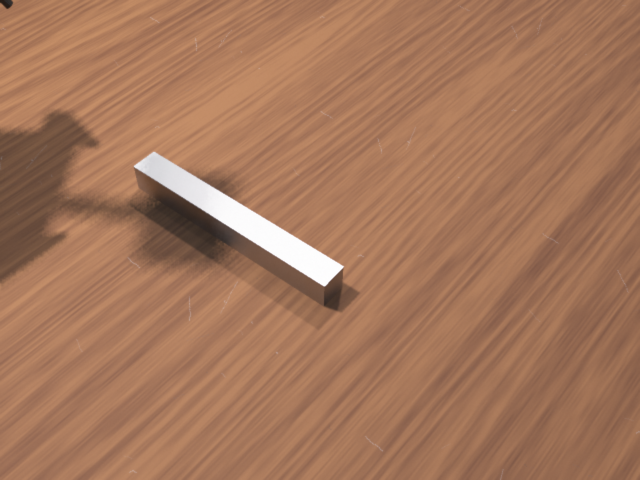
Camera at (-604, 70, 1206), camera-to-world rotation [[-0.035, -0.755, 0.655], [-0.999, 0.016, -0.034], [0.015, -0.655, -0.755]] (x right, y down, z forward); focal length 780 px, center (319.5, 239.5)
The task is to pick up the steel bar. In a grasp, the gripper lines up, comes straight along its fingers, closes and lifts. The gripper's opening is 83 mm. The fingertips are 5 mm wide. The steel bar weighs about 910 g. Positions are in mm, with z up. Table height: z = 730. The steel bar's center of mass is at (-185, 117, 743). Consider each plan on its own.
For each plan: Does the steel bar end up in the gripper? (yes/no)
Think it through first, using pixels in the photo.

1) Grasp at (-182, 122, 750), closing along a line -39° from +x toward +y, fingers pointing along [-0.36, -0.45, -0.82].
Open fingertips: (192, 247) and (261, 186)
Their height above the table: 20 mm
Way in: clear.
The fingers overlap it by 8 mm from their tips.
Width at the pads: 22 mm
Once gripped, the pads press on it head-on.
Weight: about 910 g
Center of mass: (233, 224)
The pads can hold that.
Answer: yes

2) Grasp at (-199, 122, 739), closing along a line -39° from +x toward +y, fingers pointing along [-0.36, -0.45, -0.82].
Open fingertips: (192, 273) and (261, 210)
Their height above the table: 9 mm
Way in: clear.
The fingers overlap it by 21 mm from their tips.
Width at the pads: 23 mm
Once gripped, the pads press on it head-on.
Weight: about 910 g
Center of mass: (233, 224)
The pads can hold that.
Answer: yes

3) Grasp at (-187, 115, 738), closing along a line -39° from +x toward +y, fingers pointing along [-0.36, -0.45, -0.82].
Open fingertips: (202, 261) and (270, 199)
Their height above the table: 8 mm
Way in: clear.
The fingers overlap it by 22 mm from their tips.
Width at the pads: 23 mm
Once gripped, the pads press on it head-on.
Weight: about 910 g
Center of mass: (233, 224)
The pads can hold that.
Answer: yes
